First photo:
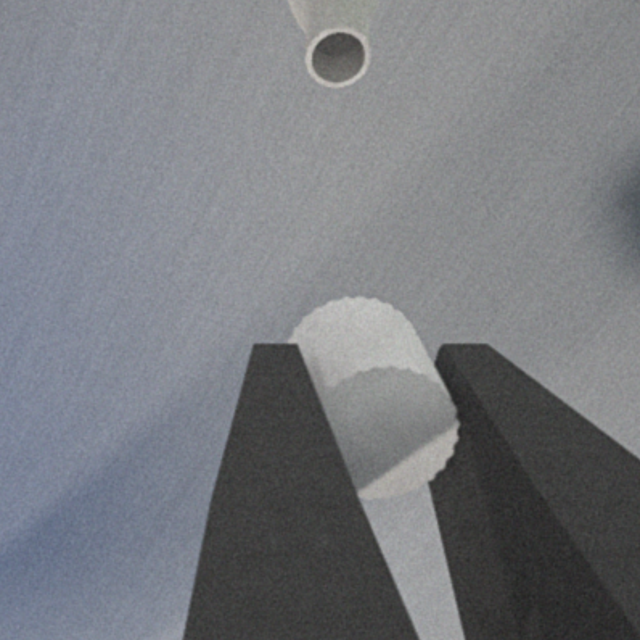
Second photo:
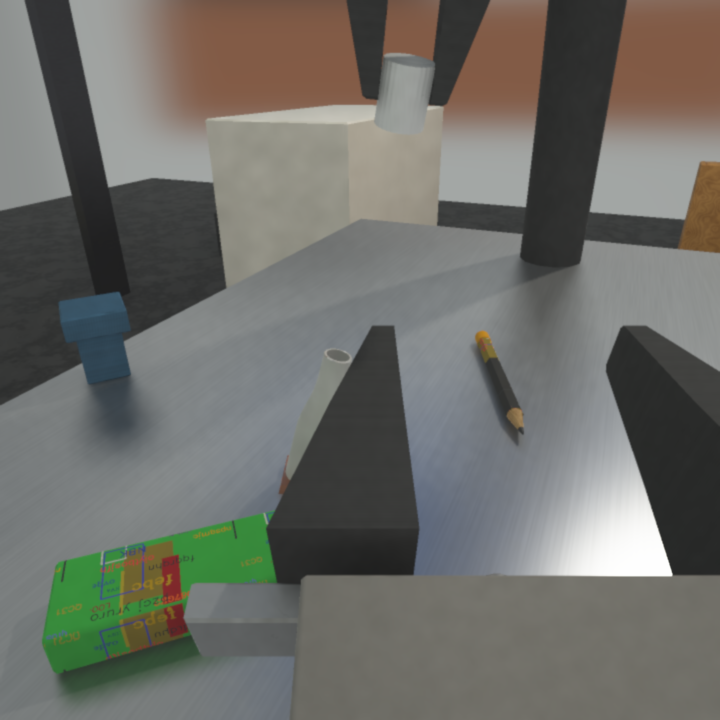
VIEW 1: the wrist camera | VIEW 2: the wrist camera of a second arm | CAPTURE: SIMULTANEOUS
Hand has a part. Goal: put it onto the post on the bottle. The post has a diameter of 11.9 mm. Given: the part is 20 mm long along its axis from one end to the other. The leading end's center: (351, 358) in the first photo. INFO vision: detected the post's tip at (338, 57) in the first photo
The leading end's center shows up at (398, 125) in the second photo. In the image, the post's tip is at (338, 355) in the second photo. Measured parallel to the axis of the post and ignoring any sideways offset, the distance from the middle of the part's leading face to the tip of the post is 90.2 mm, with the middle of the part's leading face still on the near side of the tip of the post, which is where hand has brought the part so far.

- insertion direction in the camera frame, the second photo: [-0.25, 0.86, 0.45]
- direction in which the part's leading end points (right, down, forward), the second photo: [-0.13, 0.75, 0.64]
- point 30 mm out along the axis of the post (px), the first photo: (341, 132)
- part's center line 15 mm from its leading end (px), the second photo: (406, 78)
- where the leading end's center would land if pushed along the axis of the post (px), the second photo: (338, 354)
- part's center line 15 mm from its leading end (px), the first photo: (372, 413)
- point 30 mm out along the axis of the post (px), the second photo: (355, 288)
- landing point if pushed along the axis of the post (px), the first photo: (337, 63)

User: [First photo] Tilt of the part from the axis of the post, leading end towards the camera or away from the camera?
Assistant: away

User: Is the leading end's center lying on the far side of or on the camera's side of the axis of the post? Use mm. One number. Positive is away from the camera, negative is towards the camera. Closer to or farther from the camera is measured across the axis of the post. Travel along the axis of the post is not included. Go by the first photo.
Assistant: 1

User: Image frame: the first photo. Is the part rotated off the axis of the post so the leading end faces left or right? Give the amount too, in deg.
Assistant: 8° left

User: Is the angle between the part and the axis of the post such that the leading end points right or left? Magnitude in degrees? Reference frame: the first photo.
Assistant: 8° left

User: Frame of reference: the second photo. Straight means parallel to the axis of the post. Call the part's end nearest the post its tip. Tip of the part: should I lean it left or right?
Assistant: Left.
